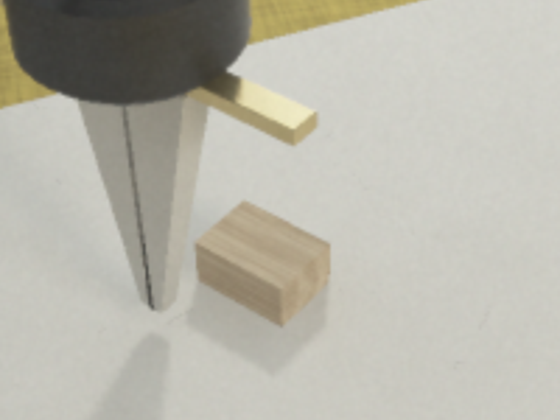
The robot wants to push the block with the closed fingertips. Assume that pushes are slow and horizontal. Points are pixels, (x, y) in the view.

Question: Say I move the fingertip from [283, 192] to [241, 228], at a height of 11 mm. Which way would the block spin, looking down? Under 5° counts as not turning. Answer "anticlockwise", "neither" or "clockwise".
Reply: anticlockwise
